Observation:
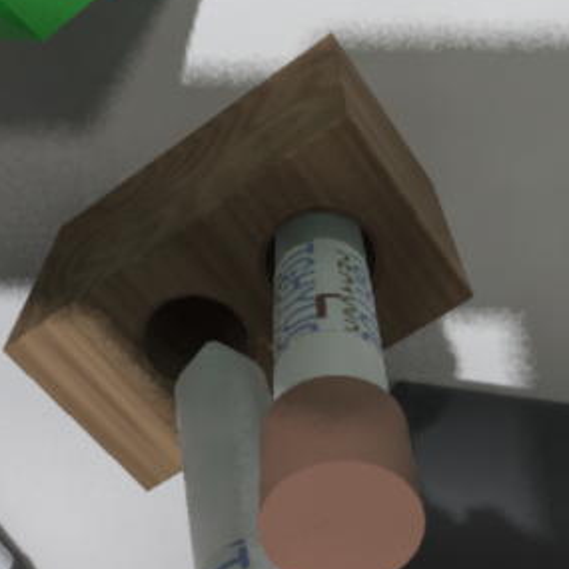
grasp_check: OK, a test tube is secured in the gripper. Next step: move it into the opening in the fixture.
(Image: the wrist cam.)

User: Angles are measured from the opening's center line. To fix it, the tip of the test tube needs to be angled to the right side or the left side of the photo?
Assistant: It needs to be angled to the right side.

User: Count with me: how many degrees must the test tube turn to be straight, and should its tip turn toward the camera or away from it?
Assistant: 2 degrees, toward the camera.

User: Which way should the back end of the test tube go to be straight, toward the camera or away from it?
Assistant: Away from the camera, by 2°.

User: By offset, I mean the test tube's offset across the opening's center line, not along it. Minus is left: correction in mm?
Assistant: -2 mm

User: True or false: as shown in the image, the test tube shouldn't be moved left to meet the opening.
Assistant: False

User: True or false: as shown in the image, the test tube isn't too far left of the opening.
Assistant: True
